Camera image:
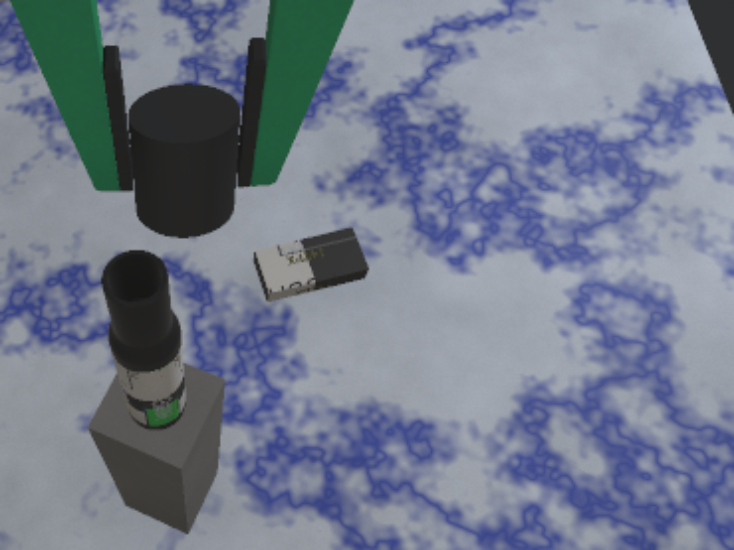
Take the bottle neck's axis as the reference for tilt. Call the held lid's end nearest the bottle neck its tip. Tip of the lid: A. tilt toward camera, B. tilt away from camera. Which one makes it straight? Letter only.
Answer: B
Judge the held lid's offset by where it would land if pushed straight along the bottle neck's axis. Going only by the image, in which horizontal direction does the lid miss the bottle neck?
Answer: Rightward
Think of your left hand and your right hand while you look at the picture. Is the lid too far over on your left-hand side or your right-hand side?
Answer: It's too far over on the right-hand side.
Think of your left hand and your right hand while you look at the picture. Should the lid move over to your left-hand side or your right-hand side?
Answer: It should move over to the left-hand side.
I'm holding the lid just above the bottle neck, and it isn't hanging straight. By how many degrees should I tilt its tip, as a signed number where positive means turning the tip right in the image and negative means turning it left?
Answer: 2.4°
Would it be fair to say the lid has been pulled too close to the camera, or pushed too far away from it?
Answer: pushed
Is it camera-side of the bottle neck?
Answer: No.
